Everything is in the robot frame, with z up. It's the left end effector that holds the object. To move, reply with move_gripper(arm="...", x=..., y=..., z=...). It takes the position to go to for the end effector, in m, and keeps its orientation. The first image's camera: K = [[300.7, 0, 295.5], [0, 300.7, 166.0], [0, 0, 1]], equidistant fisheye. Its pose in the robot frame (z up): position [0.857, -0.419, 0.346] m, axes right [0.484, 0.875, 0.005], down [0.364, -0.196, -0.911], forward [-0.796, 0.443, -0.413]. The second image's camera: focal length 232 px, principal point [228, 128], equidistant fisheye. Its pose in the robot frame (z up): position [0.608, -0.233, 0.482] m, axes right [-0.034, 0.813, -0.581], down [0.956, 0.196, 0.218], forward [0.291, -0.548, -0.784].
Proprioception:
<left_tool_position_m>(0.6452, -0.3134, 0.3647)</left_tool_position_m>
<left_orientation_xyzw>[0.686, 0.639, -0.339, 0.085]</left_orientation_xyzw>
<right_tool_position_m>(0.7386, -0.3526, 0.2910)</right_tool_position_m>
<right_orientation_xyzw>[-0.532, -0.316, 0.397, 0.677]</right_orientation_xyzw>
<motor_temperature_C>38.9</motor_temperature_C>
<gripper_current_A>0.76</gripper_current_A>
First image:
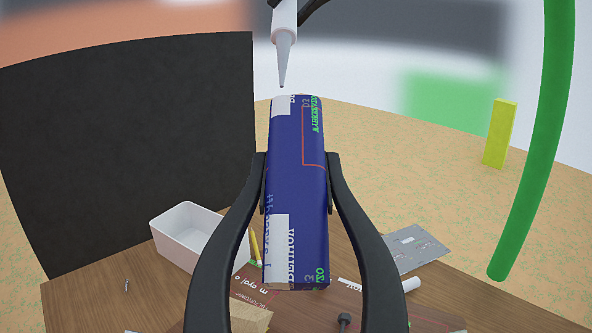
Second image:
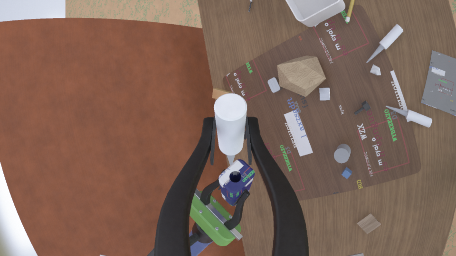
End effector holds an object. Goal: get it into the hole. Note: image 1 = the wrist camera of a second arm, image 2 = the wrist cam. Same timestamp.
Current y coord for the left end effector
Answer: -0.3134 m
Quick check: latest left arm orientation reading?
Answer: [0.686, 0.639, -0.339, 0.085]
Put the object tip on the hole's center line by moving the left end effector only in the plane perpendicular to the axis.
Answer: move_gripper(arm="left", x=0.6501, y=-0.3069, z=0.3662)
